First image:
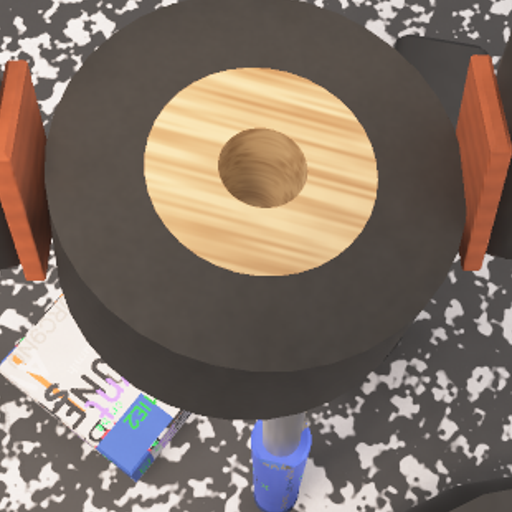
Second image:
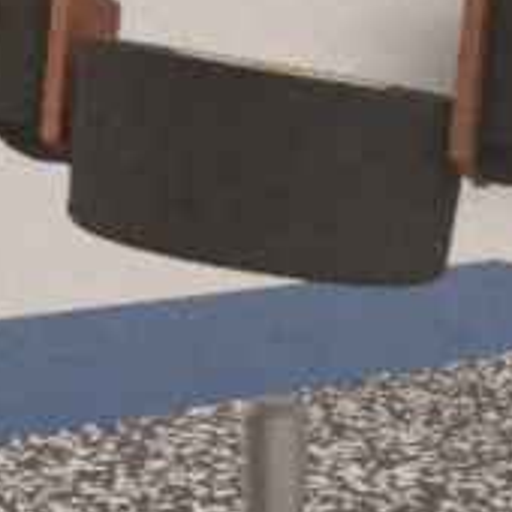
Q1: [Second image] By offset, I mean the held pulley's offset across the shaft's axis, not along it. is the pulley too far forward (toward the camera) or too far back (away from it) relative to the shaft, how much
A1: too far back, 11 mm
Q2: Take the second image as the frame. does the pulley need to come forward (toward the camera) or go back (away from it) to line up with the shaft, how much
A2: forward, 11 mm
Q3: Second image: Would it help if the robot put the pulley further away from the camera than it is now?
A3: No
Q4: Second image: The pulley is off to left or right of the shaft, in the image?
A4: Left
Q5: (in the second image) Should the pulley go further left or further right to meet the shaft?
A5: right
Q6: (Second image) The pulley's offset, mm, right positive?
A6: -2 mm
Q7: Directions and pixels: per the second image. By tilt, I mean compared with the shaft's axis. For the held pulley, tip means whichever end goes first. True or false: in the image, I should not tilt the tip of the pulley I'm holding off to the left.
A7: True
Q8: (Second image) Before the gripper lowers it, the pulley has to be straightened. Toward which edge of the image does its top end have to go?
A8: Left
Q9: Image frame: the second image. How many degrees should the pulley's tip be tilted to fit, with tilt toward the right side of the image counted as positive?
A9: 8°
